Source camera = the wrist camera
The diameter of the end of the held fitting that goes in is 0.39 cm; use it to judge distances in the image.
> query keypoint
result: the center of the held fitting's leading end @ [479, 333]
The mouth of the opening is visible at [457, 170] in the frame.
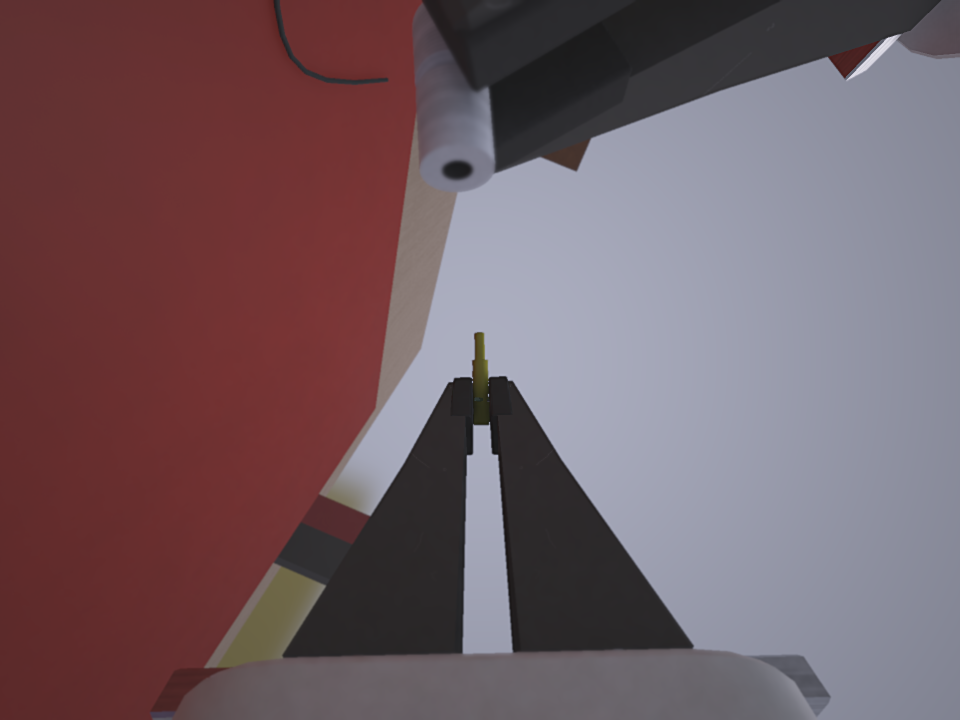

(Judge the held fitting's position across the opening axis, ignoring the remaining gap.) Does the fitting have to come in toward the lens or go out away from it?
in

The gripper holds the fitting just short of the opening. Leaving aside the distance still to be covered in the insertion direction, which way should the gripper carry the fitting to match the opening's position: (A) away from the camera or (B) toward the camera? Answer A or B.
B

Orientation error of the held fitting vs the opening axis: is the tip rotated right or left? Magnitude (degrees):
2.5° right

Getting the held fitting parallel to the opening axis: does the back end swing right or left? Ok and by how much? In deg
2.5° right
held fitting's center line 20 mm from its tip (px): [480, 385]
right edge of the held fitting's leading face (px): [484, 332]
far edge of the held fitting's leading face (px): [479, 334]
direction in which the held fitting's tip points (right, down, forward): [-0.03, -0.99, 0.13]
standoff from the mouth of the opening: 3.8 mm
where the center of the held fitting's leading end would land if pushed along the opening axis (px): [478, 323]
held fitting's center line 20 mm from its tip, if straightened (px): [483, 385]
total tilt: 2.5°
